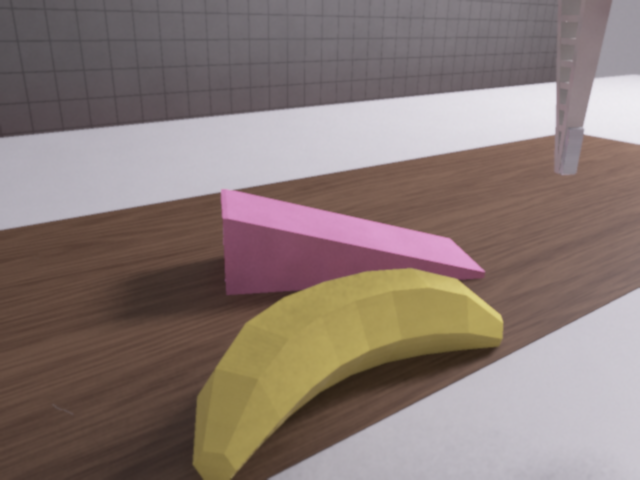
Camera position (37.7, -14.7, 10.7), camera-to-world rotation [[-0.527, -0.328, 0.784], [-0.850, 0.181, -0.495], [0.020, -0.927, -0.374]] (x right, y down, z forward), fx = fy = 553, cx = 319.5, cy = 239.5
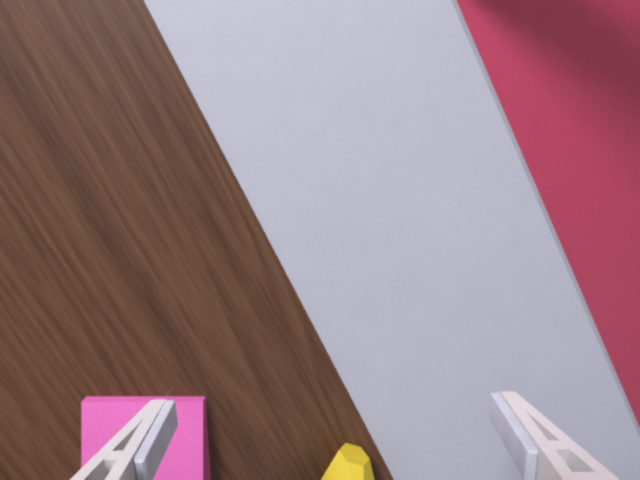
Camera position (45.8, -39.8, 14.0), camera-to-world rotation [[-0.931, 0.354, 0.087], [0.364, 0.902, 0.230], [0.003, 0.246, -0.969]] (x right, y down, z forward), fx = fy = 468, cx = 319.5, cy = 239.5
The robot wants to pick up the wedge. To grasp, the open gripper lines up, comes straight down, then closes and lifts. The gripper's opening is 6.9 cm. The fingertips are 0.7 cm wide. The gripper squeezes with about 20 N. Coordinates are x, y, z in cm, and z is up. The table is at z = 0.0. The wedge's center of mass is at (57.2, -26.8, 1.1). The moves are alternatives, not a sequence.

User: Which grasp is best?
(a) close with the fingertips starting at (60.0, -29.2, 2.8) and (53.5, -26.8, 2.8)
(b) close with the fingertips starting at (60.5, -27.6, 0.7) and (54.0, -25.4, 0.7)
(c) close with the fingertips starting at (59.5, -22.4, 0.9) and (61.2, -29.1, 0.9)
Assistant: (b)

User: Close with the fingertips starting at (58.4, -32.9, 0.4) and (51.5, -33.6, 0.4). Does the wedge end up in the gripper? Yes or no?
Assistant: No

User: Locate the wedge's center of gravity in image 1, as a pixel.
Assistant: (316, 245)

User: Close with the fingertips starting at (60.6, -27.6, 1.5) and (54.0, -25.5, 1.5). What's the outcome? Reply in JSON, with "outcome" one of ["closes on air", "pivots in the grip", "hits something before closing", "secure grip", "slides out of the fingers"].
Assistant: {"outcome": "secure grip"}

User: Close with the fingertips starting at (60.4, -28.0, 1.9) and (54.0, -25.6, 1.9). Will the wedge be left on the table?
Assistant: No.

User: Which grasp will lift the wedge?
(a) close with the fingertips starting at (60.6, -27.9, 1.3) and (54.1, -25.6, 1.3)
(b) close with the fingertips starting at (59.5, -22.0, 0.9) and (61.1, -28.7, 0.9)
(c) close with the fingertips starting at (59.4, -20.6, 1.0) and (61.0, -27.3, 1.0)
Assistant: (a)
